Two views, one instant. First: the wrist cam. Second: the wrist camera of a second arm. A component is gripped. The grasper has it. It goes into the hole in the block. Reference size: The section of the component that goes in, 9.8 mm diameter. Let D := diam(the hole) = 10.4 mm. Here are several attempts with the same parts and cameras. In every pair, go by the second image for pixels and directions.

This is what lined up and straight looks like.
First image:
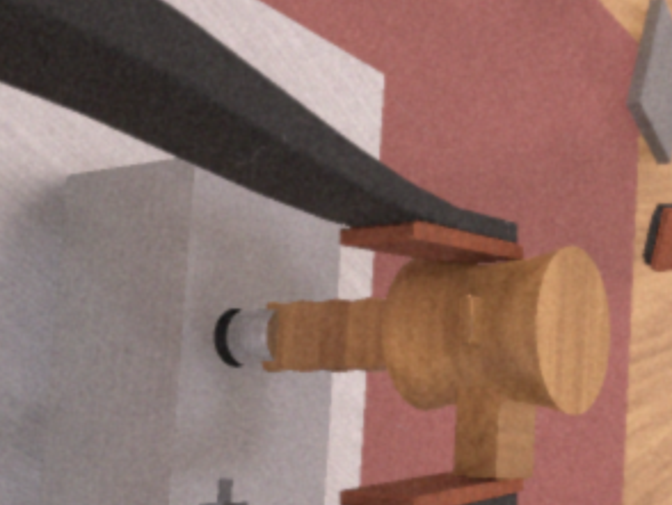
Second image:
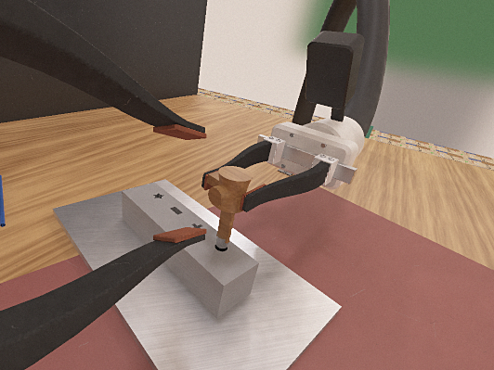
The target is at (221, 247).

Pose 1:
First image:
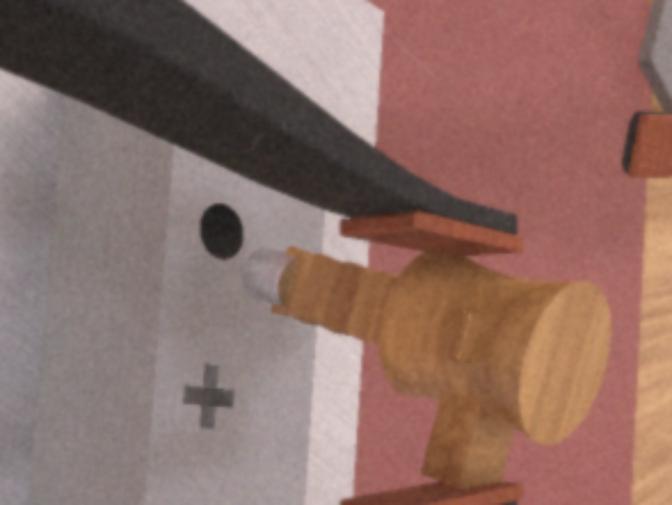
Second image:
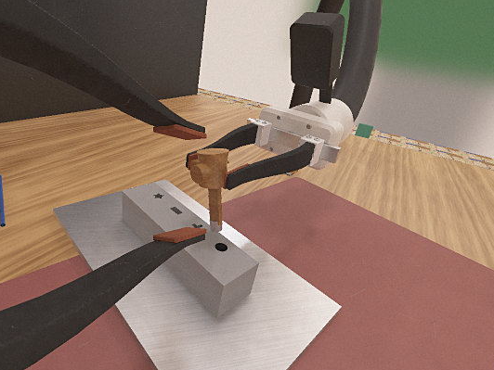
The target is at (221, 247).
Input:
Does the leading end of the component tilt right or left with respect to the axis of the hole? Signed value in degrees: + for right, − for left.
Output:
11
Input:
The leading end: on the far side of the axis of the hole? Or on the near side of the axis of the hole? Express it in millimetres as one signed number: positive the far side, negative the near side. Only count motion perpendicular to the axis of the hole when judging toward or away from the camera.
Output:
5.7
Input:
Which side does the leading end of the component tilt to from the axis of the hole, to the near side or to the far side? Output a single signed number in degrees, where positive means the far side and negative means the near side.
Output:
-9
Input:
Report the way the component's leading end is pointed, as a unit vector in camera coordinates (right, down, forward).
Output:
[0.05, 0.95, 0.29]

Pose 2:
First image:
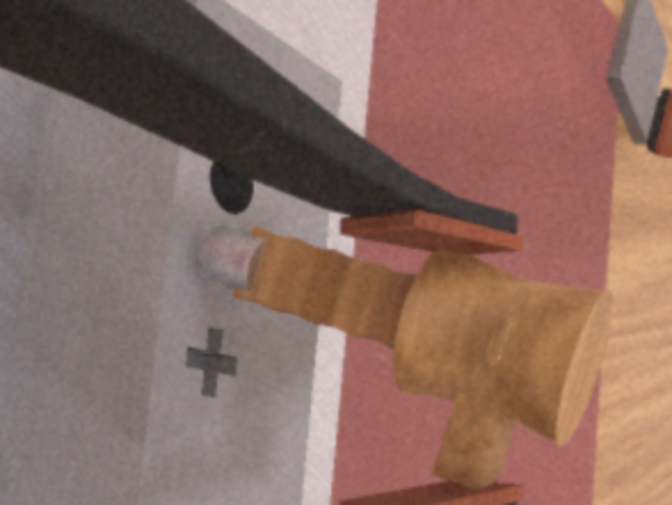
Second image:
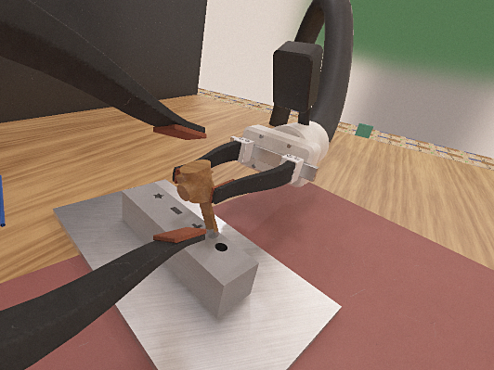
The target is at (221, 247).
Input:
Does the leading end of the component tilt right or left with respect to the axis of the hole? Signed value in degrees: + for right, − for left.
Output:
20
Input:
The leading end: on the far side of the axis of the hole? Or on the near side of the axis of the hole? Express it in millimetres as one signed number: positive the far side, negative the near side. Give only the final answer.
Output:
11.0
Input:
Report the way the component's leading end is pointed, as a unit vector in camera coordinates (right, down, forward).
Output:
[0.23, 0.88, 0.41]

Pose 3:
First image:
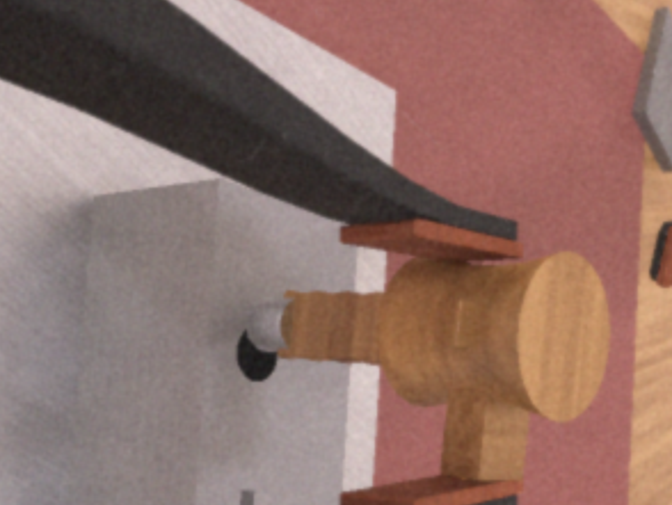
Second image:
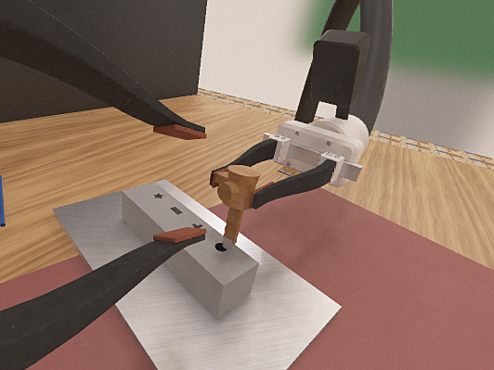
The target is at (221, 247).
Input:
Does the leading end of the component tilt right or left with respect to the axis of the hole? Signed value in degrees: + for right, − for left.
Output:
0
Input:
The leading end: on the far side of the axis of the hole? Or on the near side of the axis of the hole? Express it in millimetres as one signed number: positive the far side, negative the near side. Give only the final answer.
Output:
-1.5
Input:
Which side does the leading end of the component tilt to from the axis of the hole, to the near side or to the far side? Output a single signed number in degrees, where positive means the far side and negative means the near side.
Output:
-7
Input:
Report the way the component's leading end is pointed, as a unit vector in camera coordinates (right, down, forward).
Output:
[-0.15, 0.92, 0.36]
